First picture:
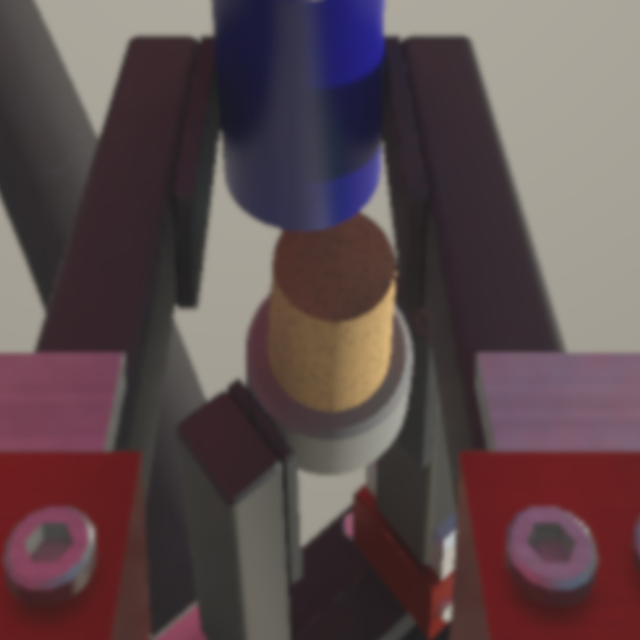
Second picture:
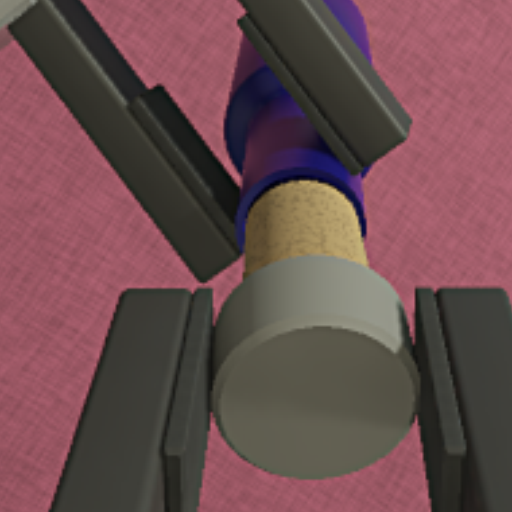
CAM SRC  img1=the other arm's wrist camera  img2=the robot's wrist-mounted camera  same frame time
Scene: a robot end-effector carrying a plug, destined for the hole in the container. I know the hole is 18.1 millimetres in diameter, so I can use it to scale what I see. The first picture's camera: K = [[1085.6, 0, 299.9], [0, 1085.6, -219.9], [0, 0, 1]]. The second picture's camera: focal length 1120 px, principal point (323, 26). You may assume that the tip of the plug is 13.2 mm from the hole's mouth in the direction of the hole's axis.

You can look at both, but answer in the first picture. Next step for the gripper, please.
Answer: Swing the plug's tail end 8.0 deg toward the viewer, pivoting on its leading end. Shift the plug 4.0 mm to the left and 4.6 mm away from the viewer. Then slide it straight in.
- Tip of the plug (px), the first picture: (333, 261)
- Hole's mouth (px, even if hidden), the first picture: (302, 165)
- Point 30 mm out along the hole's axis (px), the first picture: (306, 311)
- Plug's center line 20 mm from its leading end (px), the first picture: (329, 335)
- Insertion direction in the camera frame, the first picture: [-0.02, -0.88, -0.47]
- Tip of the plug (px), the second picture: (301, 230)
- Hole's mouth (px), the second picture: (300, 227)
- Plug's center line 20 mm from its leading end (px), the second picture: (309, 316)
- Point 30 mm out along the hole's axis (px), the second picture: (298, 327)
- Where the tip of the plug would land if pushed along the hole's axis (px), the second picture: (302, 192)
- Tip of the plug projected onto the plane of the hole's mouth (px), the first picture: (333, 192)

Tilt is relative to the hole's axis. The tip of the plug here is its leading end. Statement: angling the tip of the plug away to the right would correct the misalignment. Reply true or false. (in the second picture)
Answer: true

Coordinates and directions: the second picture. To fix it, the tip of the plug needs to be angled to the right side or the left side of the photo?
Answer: It needs to be angled to the right side.
